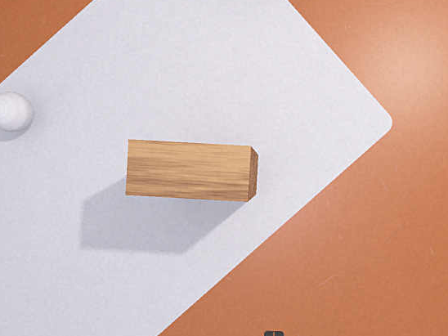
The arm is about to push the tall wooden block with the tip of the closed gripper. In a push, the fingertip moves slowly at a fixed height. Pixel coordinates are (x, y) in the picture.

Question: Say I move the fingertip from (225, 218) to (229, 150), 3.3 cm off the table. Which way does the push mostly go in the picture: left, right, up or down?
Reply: up

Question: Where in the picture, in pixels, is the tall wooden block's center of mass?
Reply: (203, 171)

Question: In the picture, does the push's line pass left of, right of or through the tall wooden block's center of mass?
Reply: Right of it

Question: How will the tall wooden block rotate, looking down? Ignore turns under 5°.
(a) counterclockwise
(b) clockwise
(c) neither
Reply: a
